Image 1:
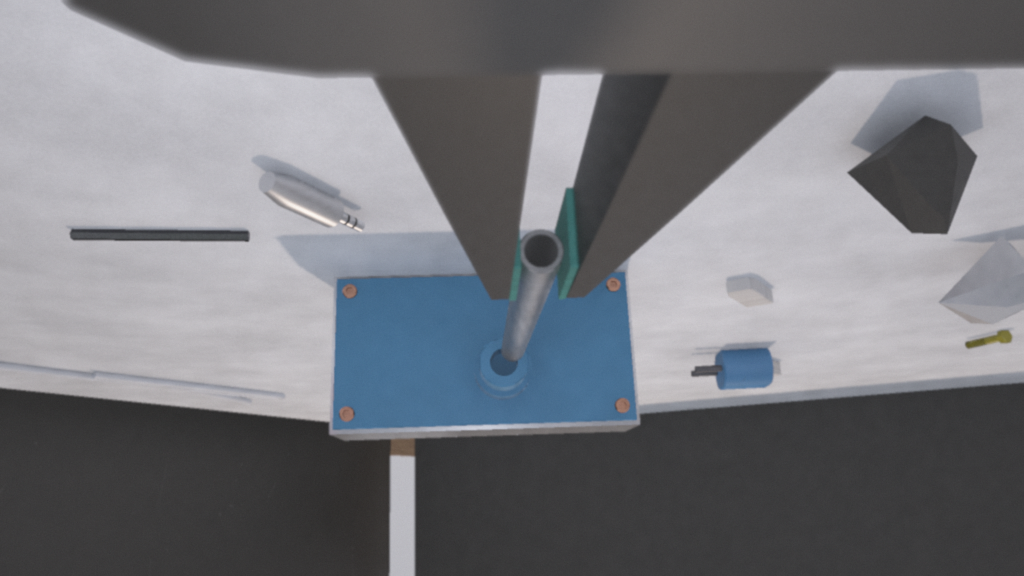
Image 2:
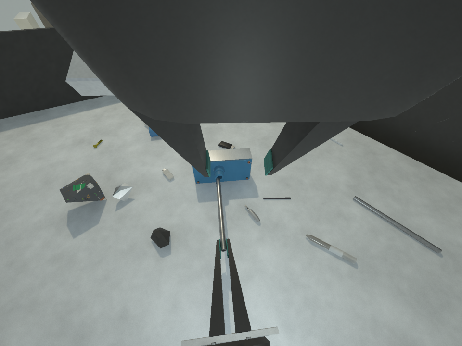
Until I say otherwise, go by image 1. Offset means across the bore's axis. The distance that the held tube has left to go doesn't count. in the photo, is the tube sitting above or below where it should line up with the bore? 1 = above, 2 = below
1

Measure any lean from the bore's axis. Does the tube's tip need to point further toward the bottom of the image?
Yes

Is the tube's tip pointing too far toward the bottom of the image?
No

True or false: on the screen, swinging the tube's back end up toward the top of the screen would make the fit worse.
False

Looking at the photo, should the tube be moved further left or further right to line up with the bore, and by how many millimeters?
Further left, 3.2 mm
